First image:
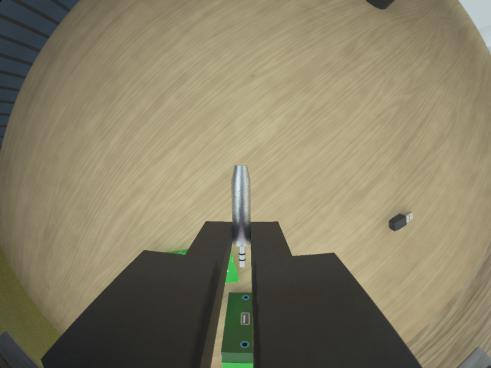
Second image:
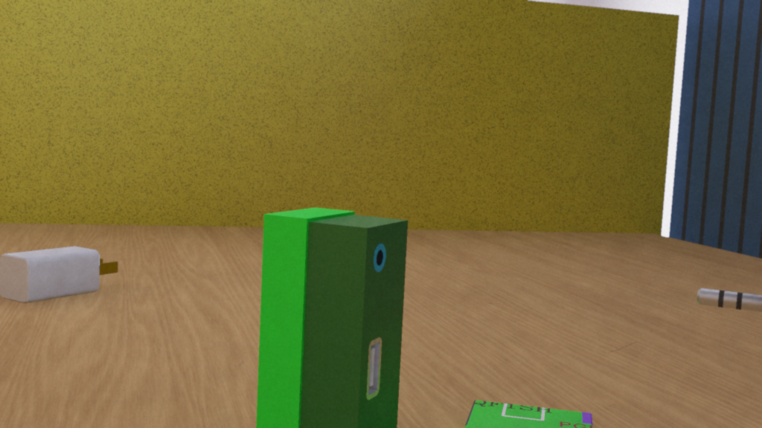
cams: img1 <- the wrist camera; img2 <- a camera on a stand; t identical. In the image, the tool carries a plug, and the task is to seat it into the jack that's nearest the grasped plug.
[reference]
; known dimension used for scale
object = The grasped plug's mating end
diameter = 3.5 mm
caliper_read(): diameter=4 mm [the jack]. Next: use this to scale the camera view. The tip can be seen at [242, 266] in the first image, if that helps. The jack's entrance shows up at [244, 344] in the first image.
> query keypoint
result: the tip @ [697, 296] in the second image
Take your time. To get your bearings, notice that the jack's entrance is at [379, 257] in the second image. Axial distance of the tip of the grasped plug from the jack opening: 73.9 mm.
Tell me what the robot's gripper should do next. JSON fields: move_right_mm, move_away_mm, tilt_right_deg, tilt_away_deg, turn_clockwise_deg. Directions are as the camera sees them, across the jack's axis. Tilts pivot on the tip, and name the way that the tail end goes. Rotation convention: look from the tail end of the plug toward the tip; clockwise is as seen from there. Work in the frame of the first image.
{"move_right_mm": 0.2, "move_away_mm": -0.1, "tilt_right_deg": 0, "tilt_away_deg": 0, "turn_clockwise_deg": 0}
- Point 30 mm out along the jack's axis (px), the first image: [244, 320]
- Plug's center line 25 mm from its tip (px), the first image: [241, 221]
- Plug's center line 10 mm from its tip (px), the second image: [748, 302]
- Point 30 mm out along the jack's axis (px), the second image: [496, 271]
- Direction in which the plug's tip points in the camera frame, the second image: [-0.91, -0.09, 0.41]
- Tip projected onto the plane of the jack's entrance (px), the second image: [379, 257]
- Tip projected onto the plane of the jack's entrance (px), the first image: [244, 344]
